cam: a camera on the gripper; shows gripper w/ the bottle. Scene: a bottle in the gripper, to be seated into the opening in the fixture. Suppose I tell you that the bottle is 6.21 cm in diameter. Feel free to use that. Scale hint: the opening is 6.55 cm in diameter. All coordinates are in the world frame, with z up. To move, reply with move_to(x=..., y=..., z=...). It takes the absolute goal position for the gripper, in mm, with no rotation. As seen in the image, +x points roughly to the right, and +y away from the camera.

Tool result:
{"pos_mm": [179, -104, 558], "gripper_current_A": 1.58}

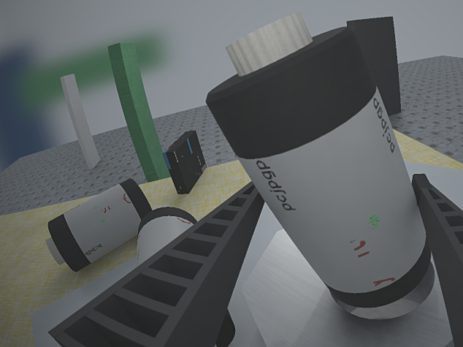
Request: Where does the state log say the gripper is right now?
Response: [179, -104, 558]

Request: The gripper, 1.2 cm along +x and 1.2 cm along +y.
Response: move_to(x=191, y=-92, z=558)

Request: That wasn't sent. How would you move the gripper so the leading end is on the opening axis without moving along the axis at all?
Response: move_to(x=181, y=-102, z=558)
